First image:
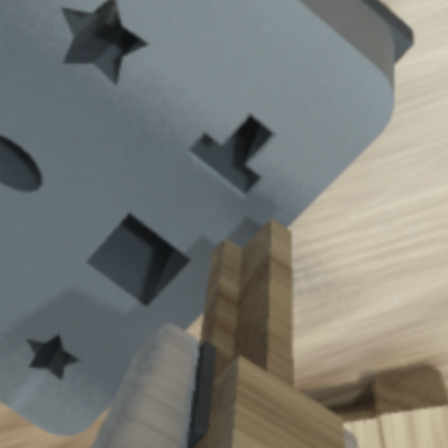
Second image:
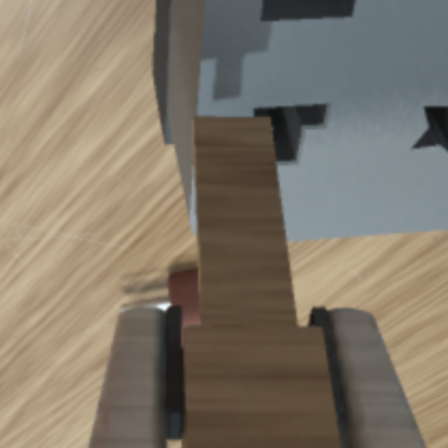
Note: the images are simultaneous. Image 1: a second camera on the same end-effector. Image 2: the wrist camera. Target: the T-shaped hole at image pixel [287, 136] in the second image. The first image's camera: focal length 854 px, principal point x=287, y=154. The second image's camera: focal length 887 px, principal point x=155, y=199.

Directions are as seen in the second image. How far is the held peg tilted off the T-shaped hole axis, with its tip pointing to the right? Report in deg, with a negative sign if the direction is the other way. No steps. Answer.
+7
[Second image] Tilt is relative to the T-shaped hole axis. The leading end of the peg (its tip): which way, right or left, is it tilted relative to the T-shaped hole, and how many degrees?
Right, 7°
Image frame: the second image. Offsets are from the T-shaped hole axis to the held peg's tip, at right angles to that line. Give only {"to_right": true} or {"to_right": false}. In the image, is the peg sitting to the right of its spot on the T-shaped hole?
{"to_right": false}
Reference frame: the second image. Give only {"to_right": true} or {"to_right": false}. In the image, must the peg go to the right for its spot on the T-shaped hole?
{"to_right": true}
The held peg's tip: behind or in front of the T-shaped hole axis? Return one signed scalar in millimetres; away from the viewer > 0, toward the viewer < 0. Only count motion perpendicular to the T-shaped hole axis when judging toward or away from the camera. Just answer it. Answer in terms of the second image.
-12.3
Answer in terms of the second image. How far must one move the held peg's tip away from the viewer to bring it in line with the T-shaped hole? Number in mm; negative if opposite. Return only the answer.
+12.3
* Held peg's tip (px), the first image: x=260, y=247
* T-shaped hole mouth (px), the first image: x=239, y=150
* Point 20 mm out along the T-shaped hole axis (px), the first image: x=219, y=196
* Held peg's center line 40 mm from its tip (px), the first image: x=253, y=397
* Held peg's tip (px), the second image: x=229, y=144
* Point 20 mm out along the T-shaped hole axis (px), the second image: x=312, y=209
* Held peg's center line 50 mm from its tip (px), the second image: x=249, y=392
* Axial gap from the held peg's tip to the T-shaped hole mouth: 10.6 mm
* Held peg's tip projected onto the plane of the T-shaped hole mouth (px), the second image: x=218, y=107
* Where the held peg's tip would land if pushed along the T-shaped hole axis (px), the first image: x=267, y=220
